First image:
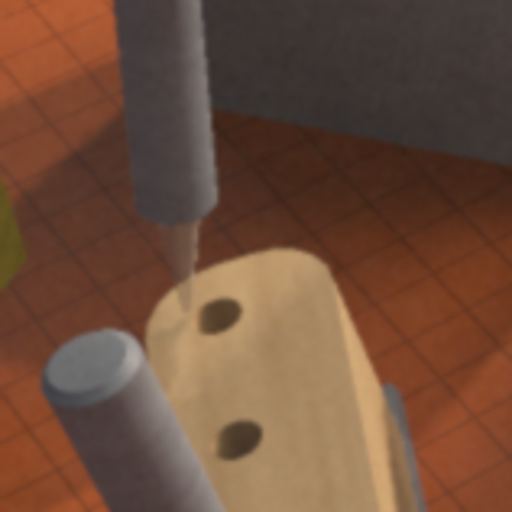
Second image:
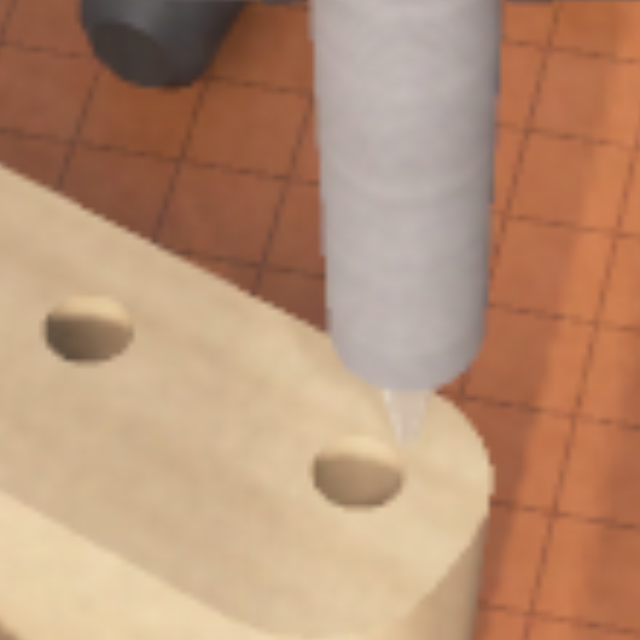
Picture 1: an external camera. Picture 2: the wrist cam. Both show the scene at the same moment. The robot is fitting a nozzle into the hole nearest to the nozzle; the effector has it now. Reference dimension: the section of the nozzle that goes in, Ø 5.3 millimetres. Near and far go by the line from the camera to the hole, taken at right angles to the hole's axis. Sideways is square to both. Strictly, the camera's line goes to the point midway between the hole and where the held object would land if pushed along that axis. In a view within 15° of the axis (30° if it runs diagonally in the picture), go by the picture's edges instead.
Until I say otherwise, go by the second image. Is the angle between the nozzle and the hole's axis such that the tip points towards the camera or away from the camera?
Away

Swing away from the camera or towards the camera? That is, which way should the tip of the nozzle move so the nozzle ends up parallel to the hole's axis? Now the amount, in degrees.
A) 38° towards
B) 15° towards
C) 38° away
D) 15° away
B

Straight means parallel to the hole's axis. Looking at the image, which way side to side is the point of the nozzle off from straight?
Right

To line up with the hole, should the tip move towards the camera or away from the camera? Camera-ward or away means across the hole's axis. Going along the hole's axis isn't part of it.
Towards

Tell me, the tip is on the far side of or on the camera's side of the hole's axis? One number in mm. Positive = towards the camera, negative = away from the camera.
-2.0
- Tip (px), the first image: [186, 309]
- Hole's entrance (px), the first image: [217, 316]
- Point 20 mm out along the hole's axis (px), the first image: [163, 204]
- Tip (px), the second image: [407, 439]
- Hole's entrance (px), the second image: [358, 472]
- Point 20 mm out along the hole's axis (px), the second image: [372, 257]
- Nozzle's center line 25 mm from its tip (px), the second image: [407, 252]
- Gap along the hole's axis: 1.2 mm
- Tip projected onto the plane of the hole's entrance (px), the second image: [406, 452]
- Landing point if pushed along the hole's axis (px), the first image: [189, 316]

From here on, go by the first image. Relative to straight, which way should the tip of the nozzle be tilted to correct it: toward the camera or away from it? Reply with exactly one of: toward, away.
away

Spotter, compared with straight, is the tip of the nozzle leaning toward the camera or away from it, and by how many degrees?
Toward the camera, 2°
